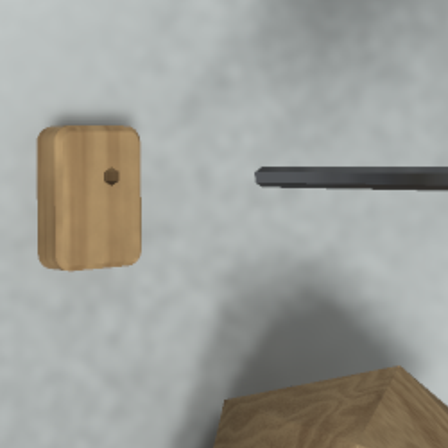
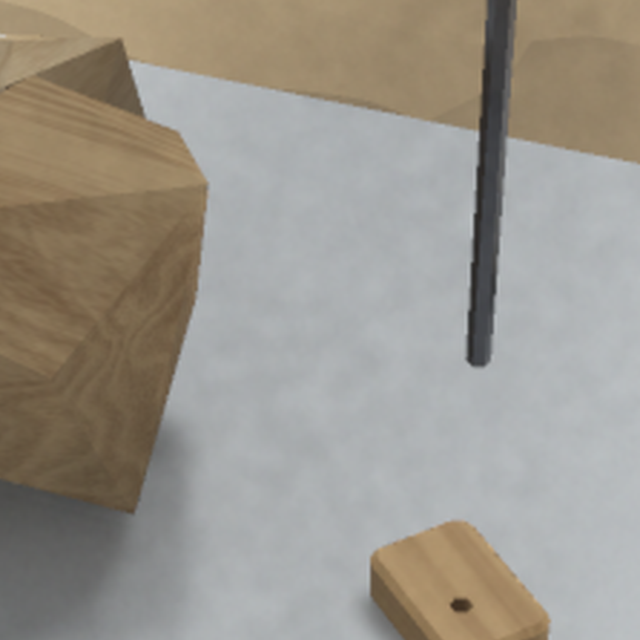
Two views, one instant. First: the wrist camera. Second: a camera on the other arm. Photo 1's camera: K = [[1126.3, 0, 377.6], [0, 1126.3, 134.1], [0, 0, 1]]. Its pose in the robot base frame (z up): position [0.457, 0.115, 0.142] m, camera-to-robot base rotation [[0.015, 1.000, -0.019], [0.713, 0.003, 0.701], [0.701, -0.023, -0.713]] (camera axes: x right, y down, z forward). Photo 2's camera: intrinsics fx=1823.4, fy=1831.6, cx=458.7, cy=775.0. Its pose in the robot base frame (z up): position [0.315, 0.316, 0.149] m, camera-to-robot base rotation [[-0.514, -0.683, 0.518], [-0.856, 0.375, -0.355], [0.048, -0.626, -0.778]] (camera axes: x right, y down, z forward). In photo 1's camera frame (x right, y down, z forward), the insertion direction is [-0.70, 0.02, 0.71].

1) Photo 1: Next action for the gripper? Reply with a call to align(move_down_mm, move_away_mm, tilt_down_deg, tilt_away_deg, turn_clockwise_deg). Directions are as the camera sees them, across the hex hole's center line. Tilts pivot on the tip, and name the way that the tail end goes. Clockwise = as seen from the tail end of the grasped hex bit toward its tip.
align(0.1, 0.0, 0, 0, 0)
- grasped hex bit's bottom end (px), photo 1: (261, 177)
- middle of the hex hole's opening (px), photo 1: (111, 176)
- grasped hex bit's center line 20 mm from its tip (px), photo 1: (354, 177)
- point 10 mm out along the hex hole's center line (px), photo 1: (143, 176)
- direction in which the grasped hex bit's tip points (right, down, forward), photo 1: [-0.70, 0.02, 0.71]
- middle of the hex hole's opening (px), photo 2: (461, 605)
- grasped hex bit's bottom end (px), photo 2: (478, 361)
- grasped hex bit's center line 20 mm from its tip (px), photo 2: (487, 215)
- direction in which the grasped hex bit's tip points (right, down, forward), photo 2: [-0.05, 0.63, 0.78]
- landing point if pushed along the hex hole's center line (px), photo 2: (461, 605)
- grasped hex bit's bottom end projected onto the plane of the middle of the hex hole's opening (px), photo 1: (111, 176)
